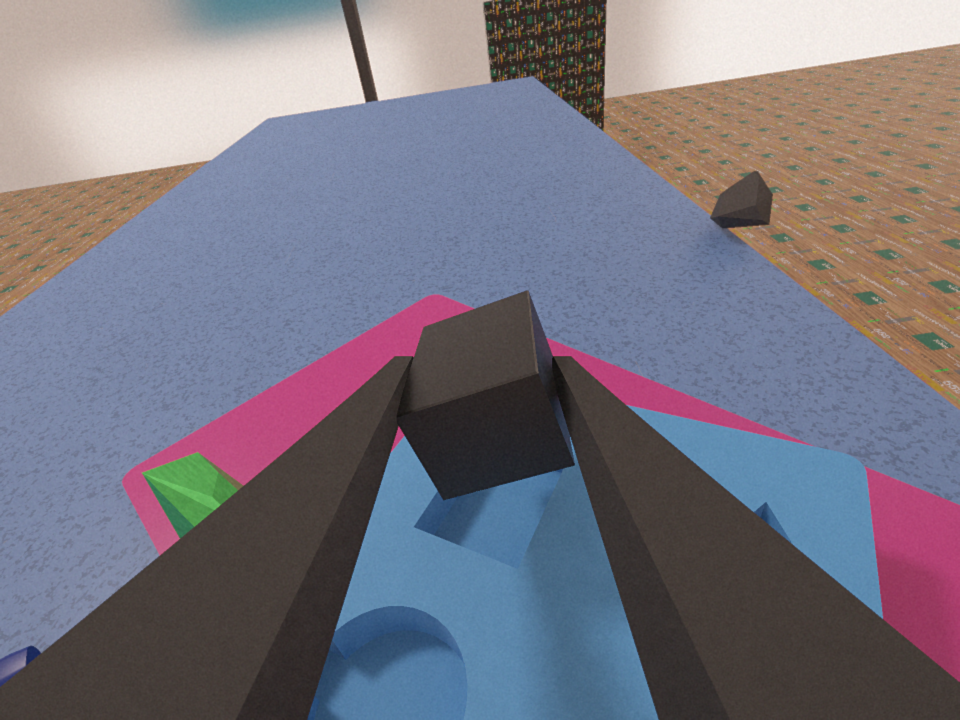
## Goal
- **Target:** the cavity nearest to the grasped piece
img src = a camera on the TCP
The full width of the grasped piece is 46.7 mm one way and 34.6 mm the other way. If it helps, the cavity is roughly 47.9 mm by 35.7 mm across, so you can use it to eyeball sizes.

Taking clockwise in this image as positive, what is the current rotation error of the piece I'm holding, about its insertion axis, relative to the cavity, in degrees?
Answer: -27°

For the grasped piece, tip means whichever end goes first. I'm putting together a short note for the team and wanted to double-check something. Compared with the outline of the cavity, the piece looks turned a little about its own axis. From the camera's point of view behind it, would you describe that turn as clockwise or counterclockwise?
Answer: Counterclockwise

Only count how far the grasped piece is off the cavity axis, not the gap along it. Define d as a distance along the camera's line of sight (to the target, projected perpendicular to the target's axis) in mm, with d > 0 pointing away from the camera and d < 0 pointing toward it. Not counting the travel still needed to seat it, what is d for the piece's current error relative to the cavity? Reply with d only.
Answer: -3.3

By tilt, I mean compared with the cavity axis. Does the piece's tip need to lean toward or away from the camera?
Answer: It needs to lean away from the camera.

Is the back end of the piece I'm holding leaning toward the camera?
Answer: No.

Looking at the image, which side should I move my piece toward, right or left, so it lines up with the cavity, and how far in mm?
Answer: Left, 5.8 mm

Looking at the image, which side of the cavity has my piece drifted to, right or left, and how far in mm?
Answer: Right, 5.8 mm

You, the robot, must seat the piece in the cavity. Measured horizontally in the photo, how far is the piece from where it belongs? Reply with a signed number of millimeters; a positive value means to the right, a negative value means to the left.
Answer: +5.8 mm

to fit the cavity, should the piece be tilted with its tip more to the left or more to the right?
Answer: left
